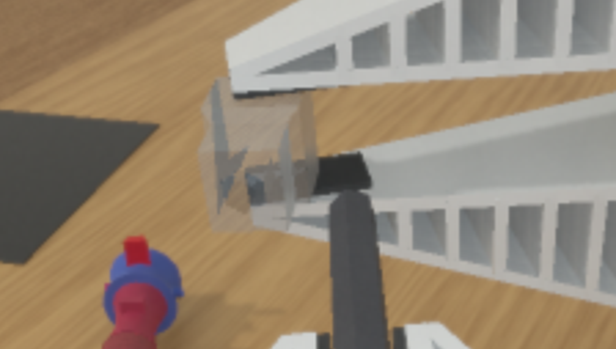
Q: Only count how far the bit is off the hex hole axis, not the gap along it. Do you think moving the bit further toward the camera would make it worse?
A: Yes
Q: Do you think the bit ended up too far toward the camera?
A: Yes
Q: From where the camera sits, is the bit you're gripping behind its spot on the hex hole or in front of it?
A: In front
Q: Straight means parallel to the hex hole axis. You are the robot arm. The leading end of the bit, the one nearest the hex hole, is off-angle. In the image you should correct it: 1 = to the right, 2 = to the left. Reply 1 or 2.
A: 1
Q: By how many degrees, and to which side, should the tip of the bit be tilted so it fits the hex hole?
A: 7.1° to the right
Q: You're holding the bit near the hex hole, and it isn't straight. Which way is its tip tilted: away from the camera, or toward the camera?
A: away
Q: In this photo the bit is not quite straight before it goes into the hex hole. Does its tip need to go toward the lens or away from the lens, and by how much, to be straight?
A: Toward the lens, 3.3°
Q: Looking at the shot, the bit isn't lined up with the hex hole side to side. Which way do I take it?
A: Left
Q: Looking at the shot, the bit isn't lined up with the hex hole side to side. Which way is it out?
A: Right
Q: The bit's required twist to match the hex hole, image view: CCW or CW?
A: CW
